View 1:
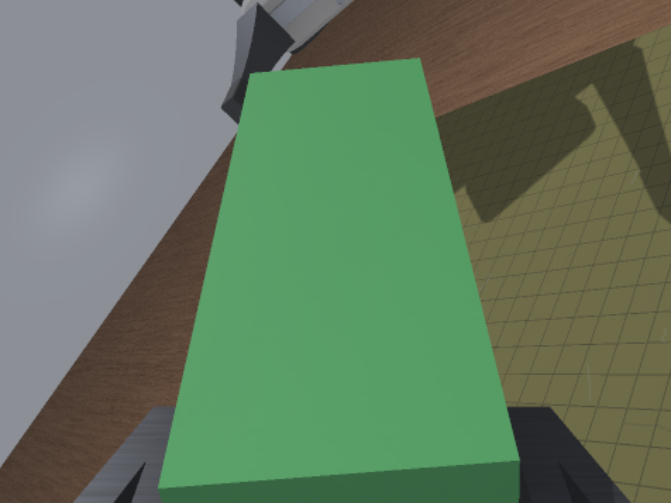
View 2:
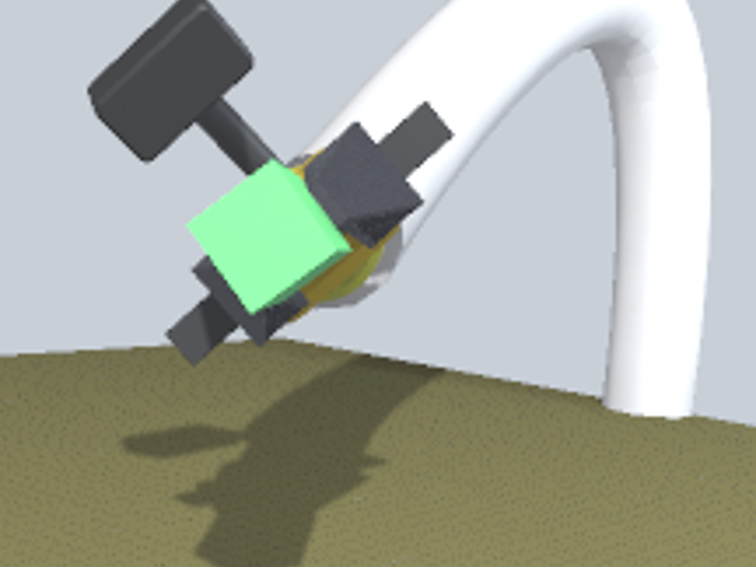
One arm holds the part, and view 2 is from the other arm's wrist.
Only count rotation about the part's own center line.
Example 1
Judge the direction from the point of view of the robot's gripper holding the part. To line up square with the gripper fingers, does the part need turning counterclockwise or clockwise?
clockwise
